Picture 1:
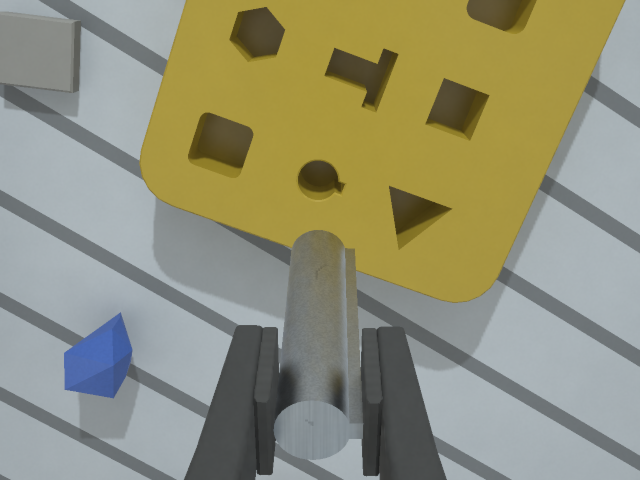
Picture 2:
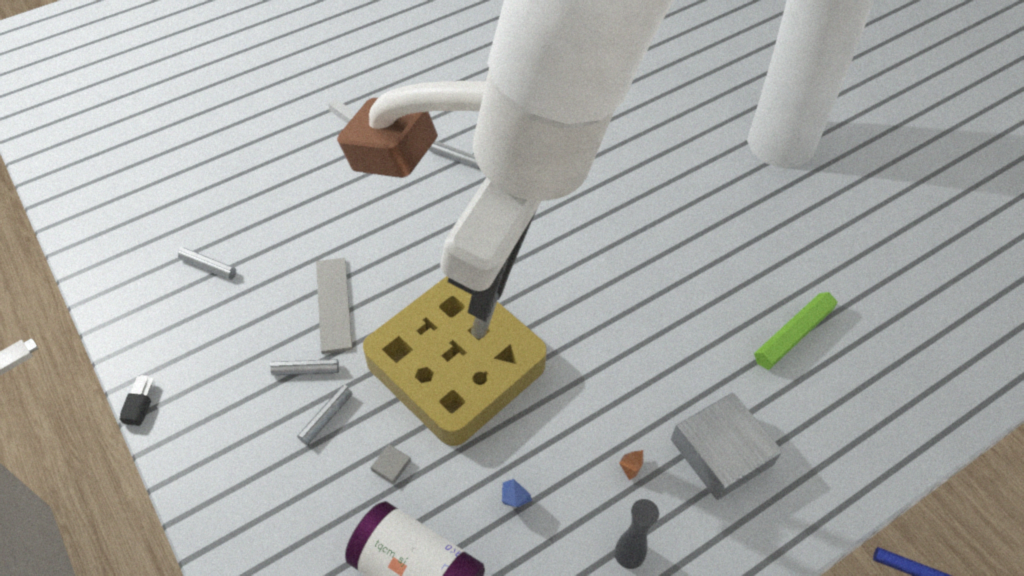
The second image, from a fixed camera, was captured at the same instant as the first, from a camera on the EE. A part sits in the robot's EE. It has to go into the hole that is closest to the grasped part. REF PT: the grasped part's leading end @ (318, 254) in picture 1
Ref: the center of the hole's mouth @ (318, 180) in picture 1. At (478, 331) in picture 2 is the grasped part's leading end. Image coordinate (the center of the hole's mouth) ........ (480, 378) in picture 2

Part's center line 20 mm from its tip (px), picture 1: (316, 312)
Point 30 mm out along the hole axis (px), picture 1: (315, 211)
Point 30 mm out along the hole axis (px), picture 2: (479, 357)
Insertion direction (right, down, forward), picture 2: [-0.02, 0.57, 0.82]
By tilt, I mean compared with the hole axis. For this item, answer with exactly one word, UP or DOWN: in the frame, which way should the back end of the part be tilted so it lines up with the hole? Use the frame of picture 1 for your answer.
UP
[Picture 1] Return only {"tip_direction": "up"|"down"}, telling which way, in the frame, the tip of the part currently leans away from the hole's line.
{"tip_direction": "up"}
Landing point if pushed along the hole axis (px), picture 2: (480, 376)
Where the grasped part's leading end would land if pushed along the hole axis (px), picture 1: (323, 179)
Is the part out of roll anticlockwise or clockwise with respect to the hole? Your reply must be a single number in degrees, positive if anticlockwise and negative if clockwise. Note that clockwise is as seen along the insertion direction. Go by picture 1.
20
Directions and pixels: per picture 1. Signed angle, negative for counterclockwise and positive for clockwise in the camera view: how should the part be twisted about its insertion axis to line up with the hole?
20°
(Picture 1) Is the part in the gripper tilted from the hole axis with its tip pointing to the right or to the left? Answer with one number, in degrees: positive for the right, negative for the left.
0
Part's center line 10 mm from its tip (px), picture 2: (481, 324)
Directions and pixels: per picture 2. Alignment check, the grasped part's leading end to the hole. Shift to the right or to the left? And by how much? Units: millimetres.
0.4 mm left
